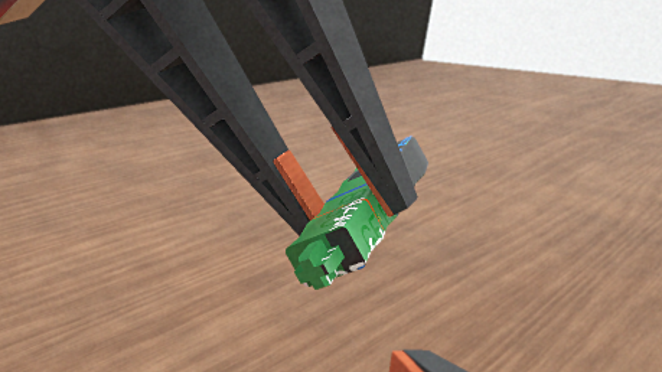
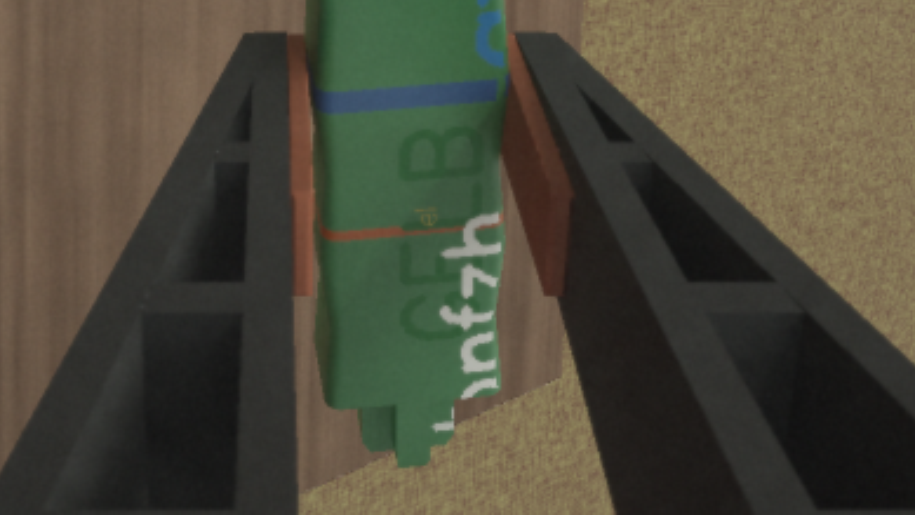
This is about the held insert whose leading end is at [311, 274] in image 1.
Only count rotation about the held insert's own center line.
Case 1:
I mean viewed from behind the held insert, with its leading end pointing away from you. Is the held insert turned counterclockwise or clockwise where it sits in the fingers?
counterclockwise
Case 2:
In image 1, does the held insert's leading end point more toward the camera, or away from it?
toward
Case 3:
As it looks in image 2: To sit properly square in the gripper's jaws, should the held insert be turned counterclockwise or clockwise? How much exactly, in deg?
5 degrees clockwise
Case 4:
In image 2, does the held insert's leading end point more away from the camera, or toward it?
away
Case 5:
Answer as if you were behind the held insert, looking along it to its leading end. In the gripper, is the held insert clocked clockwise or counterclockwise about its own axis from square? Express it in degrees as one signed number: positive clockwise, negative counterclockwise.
-5
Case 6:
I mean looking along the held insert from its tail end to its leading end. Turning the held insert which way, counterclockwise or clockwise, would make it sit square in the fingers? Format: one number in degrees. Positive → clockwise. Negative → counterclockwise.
5
